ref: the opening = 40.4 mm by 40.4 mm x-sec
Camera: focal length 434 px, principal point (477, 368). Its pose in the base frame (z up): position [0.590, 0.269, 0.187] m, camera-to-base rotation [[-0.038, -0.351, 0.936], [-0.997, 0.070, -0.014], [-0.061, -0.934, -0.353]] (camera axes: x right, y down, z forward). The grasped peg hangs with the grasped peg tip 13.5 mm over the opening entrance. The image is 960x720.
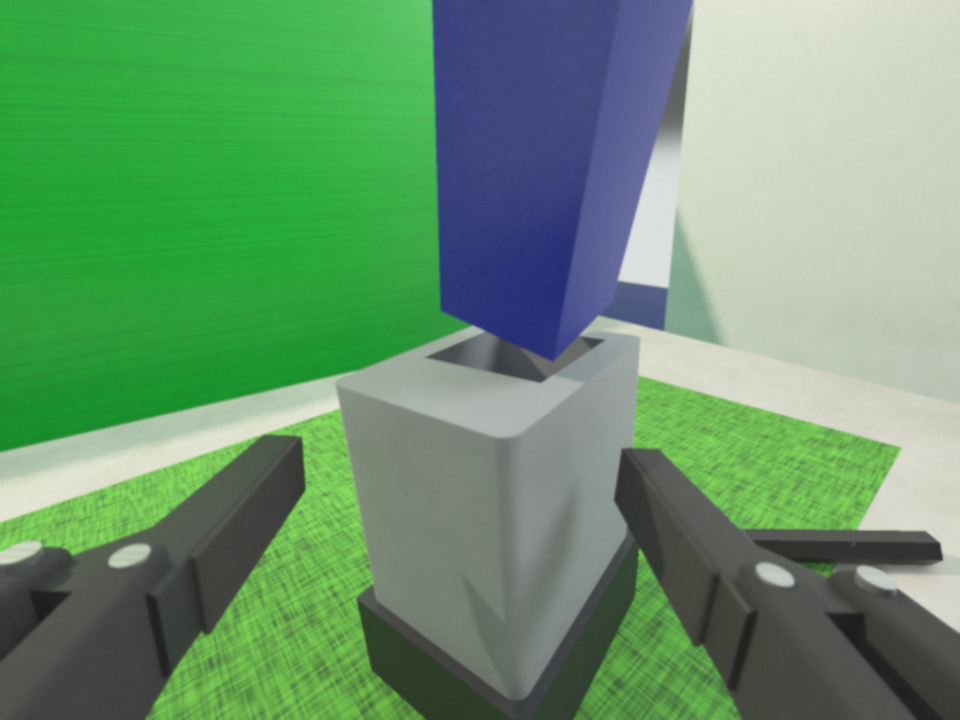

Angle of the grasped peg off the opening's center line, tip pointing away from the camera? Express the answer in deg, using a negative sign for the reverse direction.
19

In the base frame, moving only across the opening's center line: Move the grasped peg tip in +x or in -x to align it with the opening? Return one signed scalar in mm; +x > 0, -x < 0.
3.1

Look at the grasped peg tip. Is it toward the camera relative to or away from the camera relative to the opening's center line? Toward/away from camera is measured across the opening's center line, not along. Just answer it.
toward

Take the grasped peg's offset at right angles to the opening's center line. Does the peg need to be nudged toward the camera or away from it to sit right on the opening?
Away from it

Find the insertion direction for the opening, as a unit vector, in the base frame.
[0.00, 0.00, -1.00]

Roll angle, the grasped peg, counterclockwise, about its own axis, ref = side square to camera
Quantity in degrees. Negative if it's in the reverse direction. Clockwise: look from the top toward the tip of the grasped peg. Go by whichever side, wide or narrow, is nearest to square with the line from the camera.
-28

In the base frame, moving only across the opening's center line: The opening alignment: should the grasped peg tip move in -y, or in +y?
+y

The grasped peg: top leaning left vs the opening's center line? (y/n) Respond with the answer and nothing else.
no

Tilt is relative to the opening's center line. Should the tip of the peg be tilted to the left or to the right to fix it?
The tip should be tilted to the right.
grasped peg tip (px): (528, 306)
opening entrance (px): (516, 348)
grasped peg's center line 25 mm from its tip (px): (539, 221)
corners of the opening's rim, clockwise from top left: (423, 357), (500, 325), (606, 339), (541, 383)
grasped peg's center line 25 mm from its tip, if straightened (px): (526, 214)
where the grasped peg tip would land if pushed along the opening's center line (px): (529, 350)
